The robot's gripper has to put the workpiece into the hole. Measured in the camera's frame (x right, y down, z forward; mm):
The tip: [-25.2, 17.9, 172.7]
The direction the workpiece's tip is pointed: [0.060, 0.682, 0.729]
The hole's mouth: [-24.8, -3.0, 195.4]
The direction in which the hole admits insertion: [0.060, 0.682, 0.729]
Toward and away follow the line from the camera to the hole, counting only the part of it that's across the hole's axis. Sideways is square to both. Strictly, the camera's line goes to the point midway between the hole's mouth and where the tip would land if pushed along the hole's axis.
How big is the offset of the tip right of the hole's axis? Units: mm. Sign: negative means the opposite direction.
-8

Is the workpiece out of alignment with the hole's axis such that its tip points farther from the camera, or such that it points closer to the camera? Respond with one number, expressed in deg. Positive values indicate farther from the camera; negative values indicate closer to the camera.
0

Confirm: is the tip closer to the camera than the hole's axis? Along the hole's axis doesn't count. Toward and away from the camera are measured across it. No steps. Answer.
yes

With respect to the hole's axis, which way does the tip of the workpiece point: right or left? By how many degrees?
0°
